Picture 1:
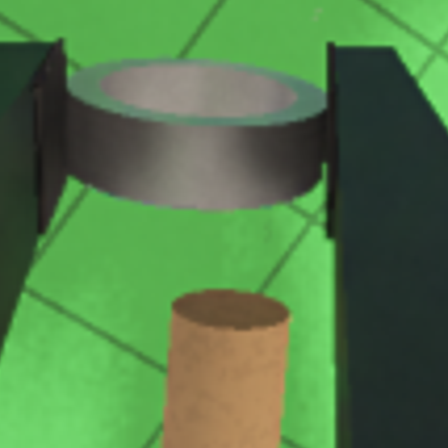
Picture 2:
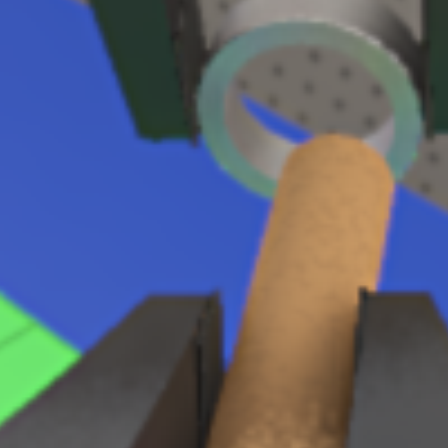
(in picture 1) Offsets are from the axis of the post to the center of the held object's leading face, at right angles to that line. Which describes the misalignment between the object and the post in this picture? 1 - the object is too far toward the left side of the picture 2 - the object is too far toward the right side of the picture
1
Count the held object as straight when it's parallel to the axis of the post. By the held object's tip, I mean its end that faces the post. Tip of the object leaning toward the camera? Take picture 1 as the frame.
No
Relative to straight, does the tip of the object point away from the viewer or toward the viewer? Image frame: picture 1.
away
